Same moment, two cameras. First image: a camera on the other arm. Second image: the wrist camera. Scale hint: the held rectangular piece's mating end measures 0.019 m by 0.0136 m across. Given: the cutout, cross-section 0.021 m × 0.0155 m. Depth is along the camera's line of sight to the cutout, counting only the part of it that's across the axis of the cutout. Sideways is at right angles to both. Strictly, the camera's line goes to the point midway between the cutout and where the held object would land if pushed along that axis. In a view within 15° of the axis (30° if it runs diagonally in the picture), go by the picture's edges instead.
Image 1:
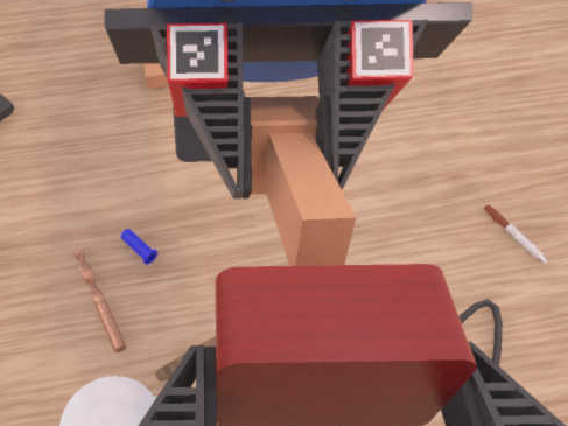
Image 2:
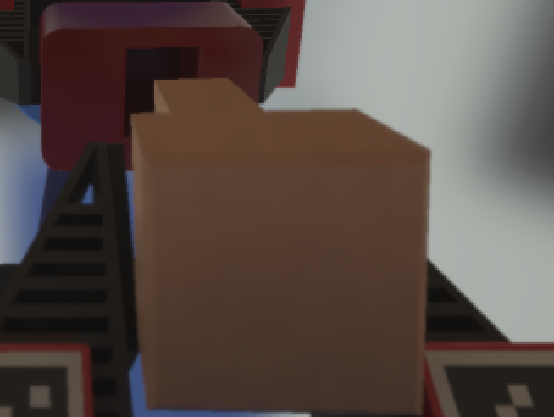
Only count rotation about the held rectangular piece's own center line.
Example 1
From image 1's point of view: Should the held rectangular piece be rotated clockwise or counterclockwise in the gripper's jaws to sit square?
Counterclockwise

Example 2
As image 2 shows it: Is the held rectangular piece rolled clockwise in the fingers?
No

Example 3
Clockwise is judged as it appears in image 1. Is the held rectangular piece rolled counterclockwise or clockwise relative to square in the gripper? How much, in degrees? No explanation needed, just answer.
Clockwise, 2 deg

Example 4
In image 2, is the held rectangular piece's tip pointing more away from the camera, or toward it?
Away

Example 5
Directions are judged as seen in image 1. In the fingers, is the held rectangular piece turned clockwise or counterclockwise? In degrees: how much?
Clockwise, 2 deg
